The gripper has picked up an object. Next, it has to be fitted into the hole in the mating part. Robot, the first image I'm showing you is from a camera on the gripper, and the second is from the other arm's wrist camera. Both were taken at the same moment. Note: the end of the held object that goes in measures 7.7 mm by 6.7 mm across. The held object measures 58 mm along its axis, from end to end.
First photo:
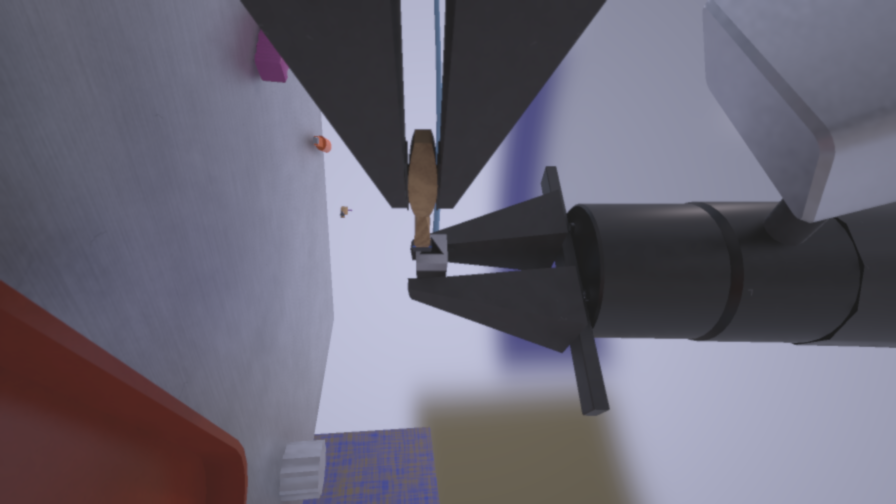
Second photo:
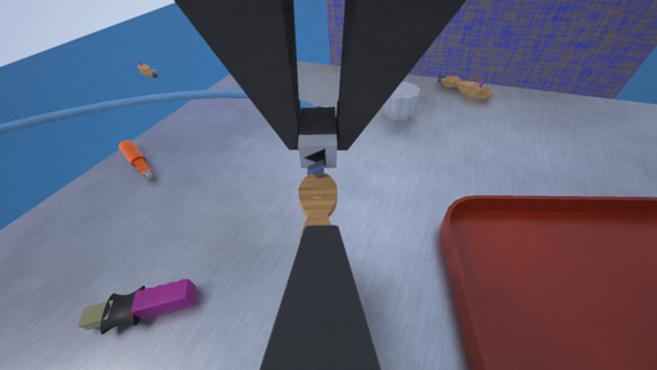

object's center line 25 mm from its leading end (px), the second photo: (318, 219)
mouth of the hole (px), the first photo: (431, 248)
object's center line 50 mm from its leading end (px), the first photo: (422, 156)
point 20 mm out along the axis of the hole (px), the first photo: (432, 219)

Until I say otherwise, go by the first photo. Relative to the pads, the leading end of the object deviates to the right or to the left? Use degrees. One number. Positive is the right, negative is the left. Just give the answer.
-0.3
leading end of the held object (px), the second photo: (318, 165)
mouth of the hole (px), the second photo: (318, 157)
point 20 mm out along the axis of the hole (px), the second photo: (317, 199)

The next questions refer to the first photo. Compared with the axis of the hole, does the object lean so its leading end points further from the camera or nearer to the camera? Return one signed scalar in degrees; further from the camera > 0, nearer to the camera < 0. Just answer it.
0.2
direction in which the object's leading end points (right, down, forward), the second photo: [0.00, -0.80, 0.59]

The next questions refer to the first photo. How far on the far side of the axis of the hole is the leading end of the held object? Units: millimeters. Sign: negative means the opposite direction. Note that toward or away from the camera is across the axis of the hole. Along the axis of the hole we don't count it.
0.0
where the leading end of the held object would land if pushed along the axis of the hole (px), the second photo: (318, 164)
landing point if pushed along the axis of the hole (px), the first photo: (422, 248)

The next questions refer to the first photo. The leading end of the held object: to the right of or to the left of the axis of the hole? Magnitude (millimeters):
left, 4.1 mm

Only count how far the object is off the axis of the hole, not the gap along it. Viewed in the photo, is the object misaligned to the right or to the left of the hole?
Left
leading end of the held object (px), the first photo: (422, 247)
